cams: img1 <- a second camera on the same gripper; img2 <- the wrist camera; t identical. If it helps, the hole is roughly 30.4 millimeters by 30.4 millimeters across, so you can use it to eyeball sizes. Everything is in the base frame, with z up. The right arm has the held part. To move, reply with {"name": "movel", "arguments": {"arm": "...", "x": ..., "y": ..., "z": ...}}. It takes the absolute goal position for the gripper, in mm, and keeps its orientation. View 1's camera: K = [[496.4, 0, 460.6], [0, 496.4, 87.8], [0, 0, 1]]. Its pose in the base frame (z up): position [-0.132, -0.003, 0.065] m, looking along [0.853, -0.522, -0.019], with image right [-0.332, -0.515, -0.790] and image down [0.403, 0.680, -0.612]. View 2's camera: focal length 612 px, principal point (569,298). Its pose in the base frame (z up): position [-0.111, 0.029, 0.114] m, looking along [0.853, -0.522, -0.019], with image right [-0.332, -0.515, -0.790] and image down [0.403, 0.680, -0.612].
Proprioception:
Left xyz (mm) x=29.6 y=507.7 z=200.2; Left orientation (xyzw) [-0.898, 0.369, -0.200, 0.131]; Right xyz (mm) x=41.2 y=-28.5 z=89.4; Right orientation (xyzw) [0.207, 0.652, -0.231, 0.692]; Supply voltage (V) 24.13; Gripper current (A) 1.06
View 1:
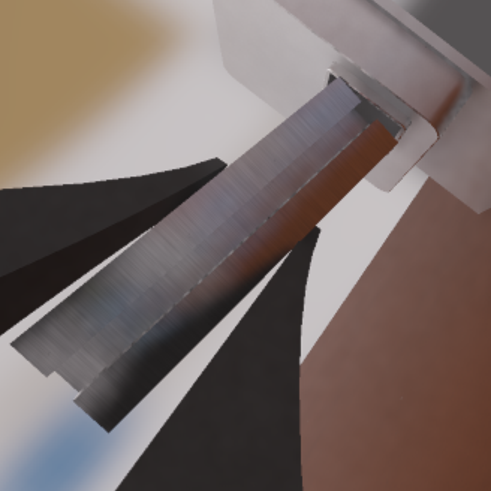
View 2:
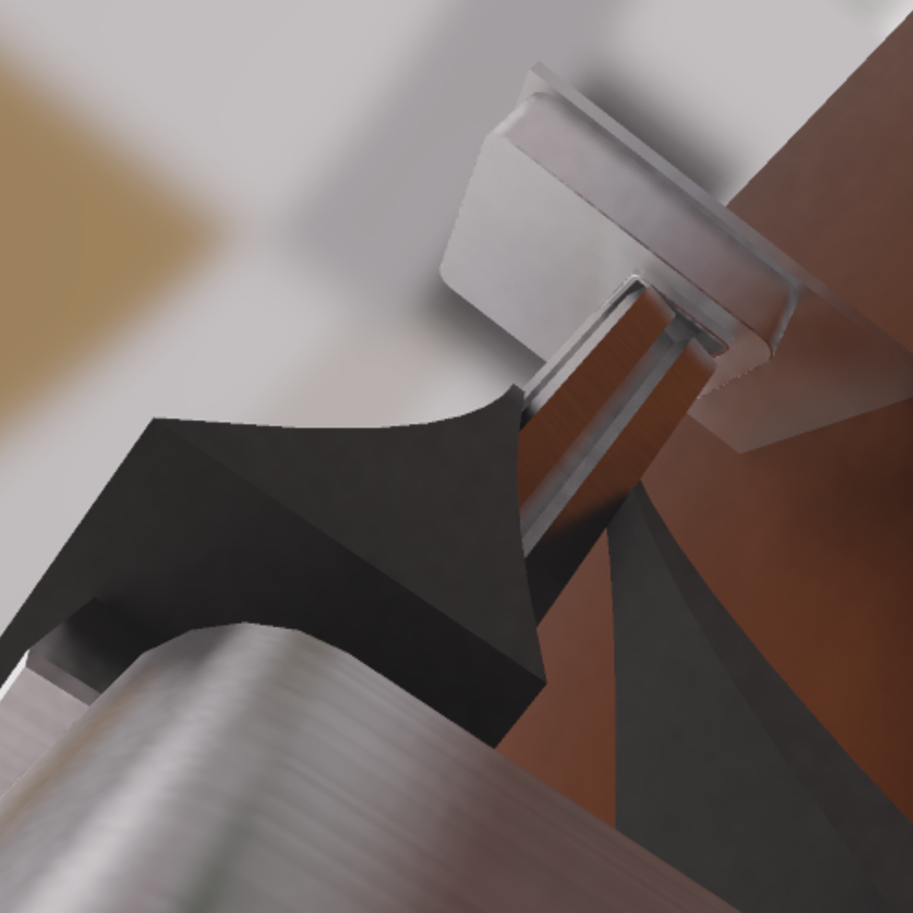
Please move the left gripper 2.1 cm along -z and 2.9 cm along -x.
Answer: {"name": "movel", "arguments": {"arm": "left", "x": 0.6, "y": 507.7, "z": 179.2}}
